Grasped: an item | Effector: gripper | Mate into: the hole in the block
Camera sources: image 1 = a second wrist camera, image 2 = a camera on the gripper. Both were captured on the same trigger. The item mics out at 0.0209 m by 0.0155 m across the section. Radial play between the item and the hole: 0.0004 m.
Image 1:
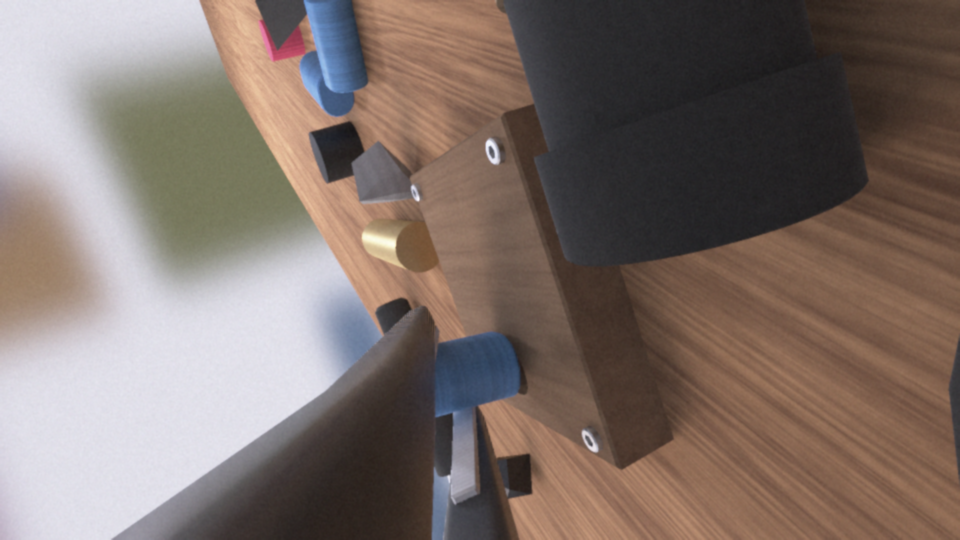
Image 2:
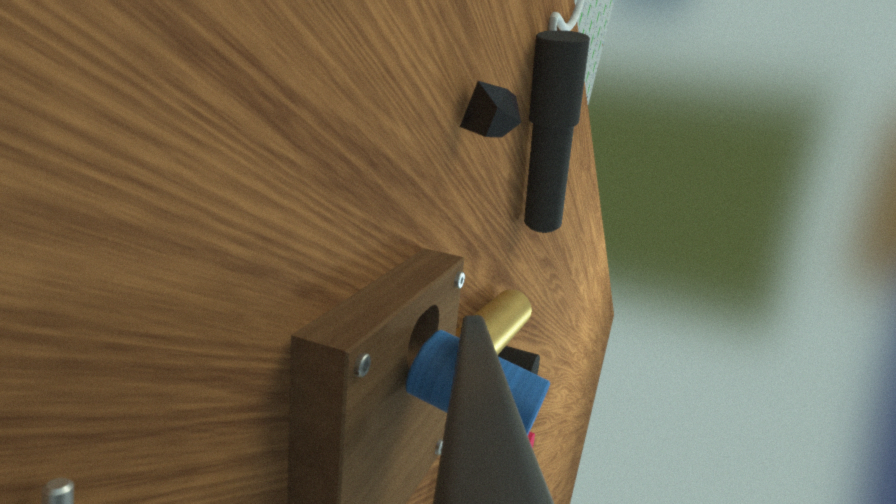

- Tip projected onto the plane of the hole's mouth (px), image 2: (412, 356)
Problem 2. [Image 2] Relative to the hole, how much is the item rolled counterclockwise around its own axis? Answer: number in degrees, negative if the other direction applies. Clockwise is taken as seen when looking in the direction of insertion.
1
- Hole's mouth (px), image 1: (506, 363)
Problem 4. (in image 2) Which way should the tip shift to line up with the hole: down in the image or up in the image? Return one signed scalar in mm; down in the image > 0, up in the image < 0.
-5.9
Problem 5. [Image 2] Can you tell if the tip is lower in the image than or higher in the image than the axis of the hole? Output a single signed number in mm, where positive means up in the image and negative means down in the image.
-5.9
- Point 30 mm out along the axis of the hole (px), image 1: (401, 413)
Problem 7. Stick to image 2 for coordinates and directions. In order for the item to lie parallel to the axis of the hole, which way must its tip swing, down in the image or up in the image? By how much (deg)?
Down, 10 degrees
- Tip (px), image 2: (423, 359)
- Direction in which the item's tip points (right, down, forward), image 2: [-0.89, -0.39, 0.25]
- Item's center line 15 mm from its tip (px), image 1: (446, 376)
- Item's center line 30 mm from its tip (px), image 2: (527, 410)
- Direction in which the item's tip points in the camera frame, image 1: [0.93, -0.16, 0.34]
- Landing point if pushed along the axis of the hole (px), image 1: (513, 357)
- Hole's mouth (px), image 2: (424, 336)
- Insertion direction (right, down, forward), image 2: [-0.92, -0.21, 0.32]
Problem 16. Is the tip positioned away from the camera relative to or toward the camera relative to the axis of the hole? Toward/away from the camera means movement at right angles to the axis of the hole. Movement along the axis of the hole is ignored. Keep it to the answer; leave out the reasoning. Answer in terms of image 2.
Toward
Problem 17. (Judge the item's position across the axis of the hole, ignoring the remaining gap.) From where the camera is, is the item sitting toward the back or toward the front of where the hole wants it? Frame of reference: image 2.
front
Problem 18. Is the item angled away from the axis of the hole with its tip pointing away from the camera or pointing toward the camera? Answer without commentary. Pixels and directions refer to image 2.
Toward
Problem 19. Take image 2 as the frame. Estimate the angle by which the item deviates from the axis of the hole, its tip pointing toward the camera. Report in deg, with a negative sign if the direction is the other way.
5
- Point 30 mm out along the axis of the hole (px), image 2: (529, 366)
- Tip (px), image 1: (503, 362)
